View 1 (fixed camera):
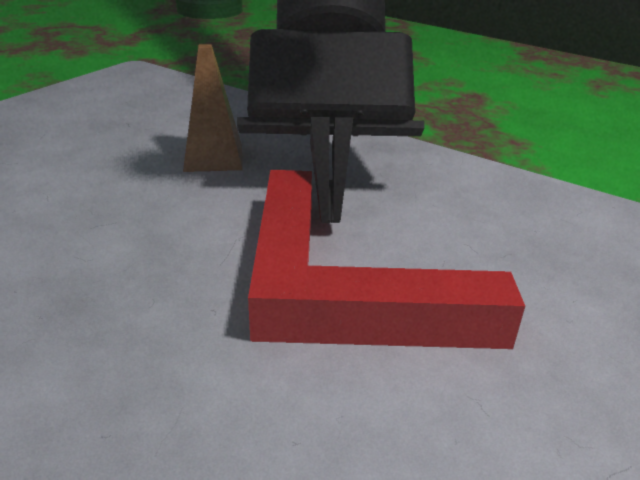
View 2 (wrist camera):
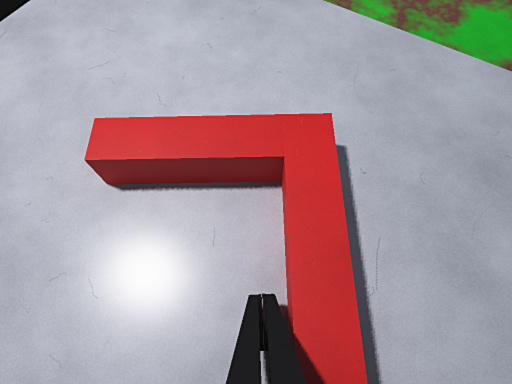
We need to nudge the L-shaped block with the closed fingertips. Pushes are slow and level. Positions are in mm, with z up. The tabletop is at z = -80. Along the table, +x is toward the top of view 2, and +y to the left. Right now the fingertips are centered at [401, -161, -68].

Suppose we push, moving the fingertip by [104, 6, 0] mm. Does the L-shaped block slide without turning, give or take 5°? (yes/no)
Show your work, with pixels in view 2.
The push goes from [262, 297] to [250, 116].
In view 2, it goes mostly up.
The center of mass is at [255, 195].
The push's line passes through the center of mass.
Pushing up, through the center of mass, slides it with almost no turn.
Answer: yes

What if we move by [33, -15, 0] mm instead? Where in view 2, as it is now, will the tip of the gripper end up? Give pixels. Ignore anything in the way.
[291, 228]
